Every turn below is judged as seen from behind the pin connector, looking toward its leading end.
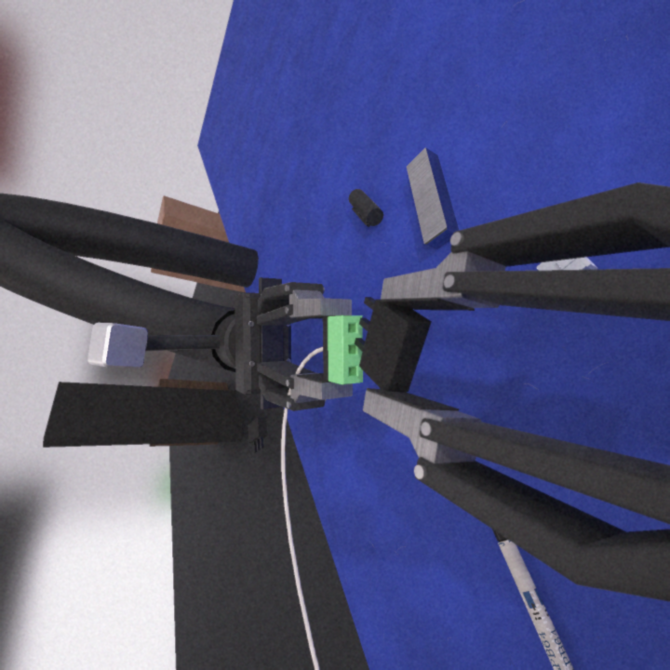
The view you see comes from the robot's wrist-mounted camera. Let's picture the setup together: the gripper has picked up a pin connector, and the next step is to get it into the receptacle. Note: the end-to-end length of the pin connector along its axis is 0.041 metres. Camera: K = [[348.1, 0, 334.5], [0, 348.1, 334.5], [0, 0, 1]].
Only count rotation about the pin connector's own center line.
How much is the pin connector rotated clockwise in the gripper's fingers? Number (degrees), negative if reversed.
-12

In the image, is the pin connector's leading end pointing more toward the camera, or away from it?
away
